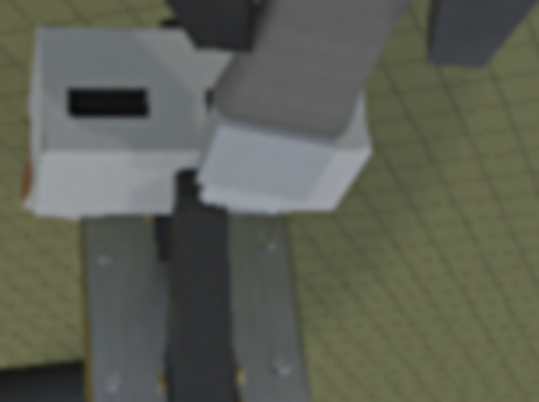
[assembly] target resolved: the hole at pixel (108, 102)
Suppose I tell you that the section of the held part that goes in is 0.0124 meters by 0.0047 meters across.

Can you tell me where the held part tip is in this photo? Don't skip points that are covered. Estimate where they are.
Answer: (239, 195)

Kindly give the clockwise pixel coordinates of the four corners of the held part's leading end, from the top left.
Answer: (205, 176), (276, 189), (274, 213), (202, 200)

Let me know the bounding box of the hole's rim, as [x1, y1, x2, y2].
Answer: [68, 88, 148, 116]

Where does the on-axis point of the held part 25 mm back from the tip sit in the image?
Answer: (276, 118)

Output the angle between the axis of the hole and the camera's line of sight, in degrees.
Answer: 28

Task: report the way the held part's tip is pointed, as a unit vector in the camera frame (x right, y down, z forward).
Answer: [-0.28, 0.46, 0.85]

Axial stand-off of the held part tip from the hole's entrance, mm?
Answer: 5.1 mm

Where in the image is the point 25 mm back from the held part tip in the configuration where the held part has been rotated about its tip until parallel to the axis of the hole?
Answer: (274, 124)

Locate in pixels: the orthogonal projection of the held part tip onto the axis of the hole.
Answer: (111, 87)

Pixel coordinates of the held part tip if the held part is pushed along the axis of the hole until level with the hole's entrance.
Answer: (233, 207)

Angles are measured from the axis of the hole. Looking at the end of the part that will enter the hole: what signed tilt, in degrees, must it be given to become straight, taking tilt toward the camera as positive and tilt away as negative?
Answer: -3°

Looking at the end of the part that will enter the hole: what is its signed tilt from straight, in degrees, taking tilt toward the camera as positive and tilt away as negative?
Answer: 3°

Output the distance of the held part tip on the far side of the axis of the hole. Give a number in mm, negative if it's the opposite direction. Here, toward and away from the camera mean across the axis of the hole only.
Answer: -10.8

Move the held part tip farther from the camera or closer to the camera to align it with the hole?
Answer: Farther

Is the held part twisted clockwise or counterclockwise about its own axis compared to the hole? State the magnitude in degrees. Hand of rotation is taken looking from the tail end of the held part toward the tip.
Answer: 12° clockwise
